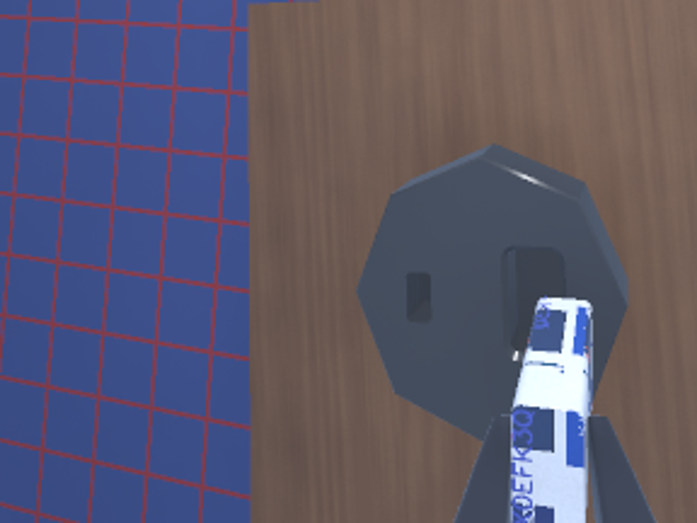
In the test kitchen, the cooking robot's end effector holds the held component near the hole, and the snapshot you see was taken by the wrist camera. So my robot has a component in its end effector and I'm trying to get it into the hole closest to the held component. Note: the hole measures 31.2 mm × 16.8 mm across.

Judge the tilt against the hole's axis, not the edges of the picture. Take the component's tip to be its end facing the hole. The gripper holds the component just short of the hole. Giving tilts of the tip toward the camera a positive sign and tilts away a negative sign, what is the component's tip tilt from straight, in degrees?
+2°
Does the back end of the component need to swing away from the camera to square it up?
No
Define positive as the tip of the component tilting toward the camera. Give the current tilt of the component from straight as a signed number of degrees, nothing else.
2
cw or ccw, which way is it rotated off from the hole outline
cw
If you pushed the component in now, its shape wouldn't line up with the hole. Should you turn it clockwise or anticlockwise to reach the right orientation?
Turn it anticlockwise.
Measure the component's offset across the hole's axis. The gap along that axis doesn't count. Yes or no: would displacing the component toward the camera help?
Yes
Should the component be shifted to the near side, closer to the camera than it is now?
Yes
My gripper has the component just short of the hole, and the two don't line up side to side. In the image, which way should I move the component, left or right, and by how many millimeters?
Left, 12 mm
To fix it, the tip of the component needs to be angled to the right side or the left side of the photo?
It needs to be angled to the right side.
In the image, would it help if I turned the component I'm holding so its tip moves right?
Yes
